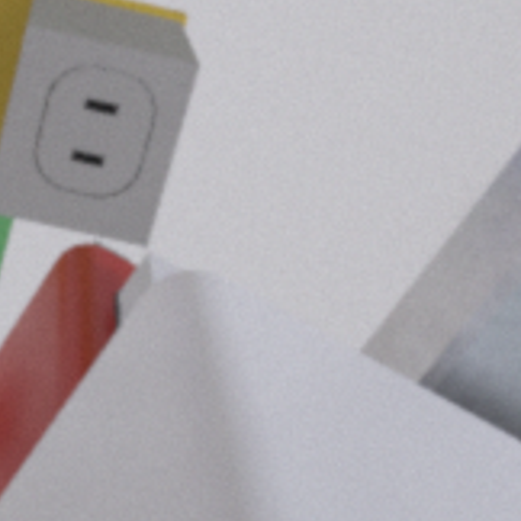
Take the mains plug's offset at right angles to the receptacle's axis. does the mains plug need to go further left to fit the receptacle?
no
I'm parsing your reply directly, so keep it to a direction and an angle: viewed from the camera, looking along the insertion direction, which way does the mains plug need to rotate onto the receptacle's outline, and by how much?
counterclockwise 17.5°
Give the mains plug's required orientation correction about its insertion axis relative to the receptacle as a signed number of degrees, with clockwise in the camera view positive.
-17.5°
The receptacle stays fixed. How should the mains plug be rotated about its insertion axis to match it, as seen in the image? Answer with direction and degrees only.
counterclockwise 17.5 degrees
